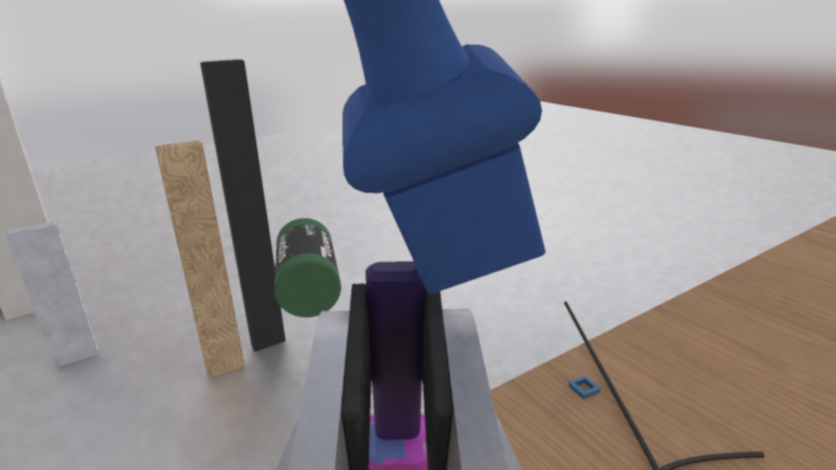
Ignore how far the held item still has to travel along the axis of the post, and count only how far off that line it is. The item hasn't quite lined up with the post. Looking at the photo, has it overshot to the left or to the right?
It has overshot to the right.

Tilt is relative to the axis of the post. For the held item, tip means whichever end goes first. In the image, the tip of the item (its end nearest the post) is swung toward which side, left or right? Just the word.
right

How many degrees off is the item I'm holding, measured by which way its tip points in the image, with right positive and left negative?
20°

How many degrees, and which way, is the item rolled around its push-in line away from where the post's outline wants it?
5° counterclockwise.
